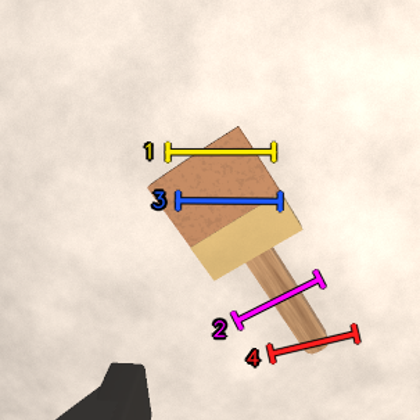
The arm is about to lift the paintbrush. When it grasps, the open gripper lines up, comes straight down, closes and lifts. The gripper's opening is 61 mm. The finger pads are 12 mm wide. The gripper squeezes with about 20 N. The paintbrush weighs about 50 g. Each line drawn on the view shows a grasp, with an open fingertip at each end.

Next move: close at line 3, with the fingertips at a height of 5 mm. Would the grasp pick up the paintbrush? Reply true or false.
false
